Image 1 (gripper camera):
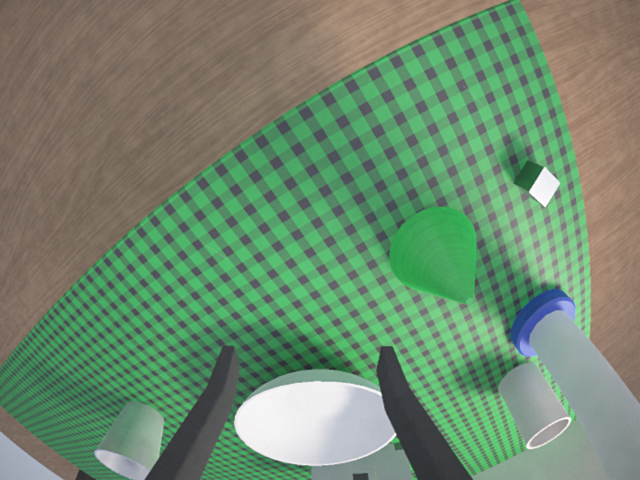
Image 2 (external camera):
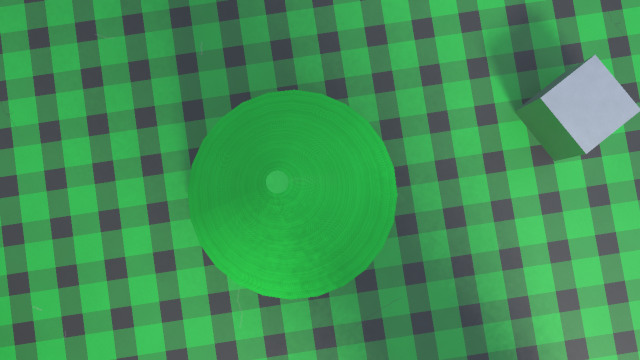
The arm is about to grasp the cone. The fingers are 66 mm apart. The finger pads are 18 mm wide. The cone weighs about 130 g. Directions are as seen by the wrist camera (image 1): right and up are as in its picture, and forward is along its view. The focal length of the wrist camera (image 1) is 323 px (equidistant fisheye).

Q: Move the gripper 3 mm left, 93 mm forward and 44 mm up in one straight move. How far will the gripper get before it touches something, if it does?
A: All the way
